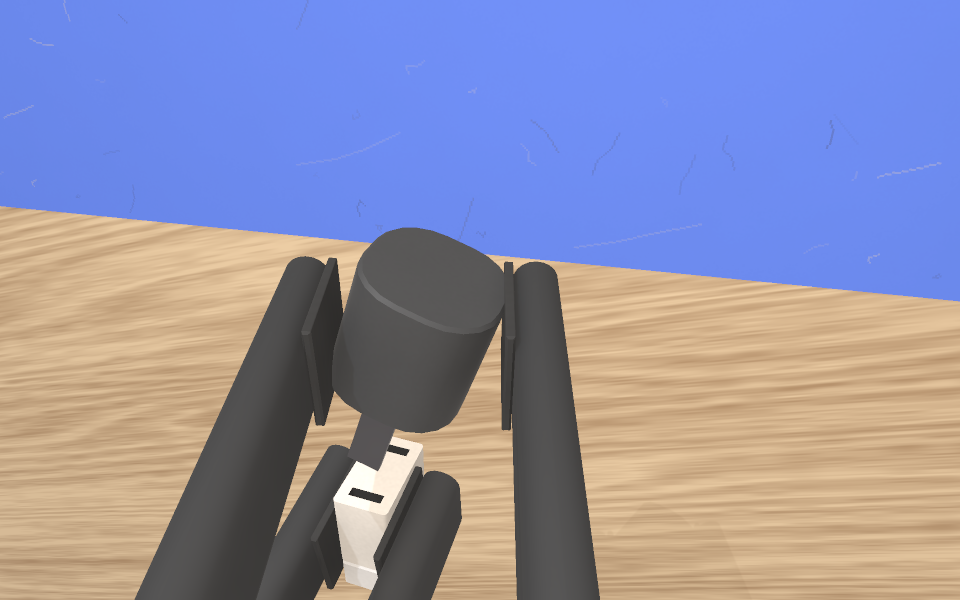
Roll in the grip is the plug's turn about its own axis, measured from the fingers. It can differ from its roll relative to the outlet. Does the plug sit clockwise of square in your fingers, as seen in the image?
Yes
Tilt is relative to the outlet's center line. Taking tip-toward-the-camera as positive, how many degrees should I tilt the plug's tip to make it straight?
6 degrees
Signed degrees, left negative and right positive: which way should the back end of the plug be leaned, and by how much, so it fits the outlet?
-17°
